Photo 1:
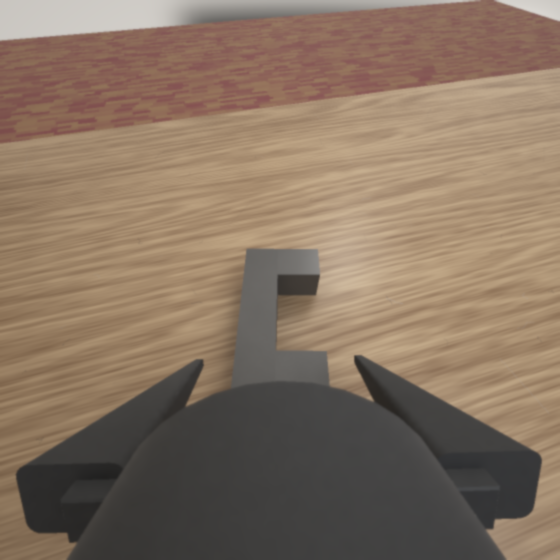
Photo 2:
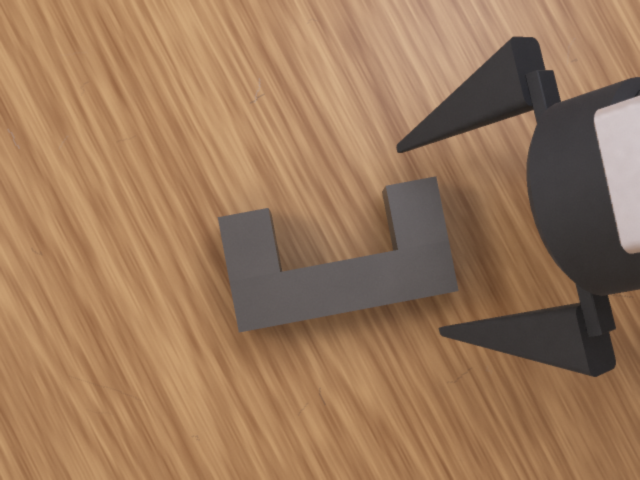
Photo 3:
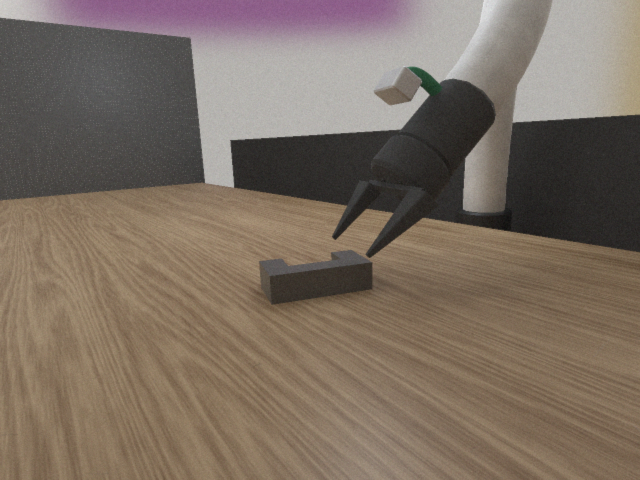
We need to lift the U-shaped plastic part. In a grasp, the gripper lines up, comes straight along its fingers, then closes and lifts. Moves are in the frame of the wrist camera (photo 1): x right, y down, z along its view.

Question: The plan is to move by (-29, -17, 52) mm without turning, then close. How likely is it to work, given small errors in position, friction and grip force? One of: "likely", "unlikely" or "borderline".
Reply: likely

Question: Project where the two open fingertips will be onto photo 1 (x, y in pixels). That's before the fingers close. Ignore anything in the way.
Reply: (182, 316) and (293, 313)
